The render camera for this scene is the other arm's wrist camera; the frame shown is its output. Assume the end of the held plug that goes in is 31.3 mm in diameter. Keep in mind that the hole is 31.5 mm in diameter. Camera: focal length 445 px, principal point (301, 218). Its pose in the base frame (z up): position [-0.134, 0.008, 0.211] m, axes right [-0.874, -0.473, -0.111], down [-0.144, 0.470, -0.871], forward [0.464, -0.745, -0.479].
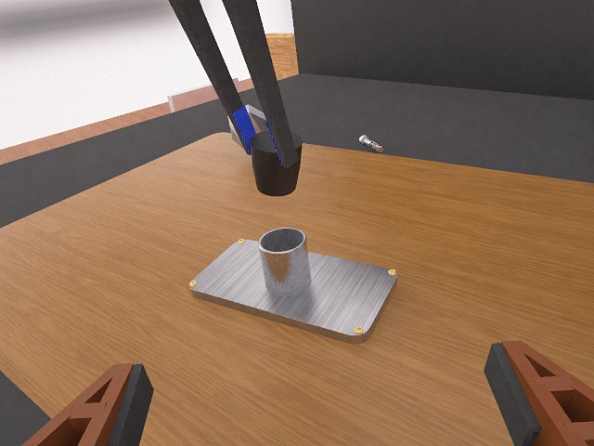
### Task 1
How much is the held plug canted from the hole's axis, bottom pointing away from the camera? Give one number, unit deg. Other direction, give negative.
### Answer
+7
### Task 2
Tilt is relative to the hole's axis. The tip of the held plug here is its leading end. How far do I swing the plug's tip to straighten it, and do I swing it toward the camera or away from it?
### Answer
7°, toward the camera
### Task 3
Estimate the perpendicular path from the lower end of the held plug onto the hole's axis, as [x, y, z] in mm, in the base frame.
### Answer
[2.0, 0.4, 0.0]
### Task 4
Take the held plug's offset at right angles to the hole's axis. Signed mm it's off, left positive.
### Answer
-1.9 mm
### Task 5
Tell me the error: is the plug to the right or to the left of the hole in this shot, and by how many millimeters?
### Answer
To the right, 1.9 millimeters
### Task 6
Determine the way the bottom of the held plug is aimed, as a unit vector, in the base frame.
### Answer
[0.17, -0.03, -0.98]
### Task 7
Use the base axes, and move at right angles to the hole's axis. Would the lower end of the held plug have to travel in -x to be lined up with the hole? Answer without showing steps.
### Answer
No
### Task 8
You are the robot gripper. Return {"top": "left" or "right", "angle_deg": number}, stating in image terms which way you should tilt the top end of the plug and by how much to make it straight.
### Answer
{"top": "left", "angle_deg": 7}
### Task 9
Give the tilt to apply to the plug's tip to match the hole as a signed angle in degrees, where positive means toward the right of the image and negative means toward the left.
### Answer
+7°
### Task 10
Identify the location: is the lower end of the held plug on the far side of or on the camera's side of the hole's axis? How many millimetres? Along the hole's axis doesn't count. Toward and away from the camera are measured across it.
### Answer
Camera's side, 0.9 mm
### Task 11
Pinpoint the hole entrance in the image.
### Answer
(282, 239)
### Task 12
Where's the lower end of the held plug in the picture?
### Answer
(276, 186)
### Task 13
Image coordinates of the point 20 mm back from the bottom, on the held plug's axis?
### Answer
(276, 159)
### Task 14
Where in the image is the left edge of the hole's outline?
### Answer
(260, 243)
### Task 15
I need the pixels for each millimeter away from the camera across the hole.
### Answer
0.7
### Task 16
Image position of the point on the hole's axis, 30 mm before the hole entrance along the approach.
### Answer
(276, 202)
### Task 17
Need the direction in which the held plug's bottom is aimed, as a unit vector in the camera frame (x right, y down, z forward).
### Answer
[-0.03, 0.82, 0.58]
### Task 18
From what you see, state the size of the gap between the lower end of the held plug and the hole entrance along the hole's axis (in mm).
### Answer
42.7 mm
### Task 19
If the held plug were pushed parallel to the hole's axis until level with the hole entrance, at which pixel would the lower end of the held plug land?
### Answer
(284, 239)
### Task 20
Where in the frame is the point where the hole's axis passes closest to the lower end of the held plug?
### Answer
(273, 186)
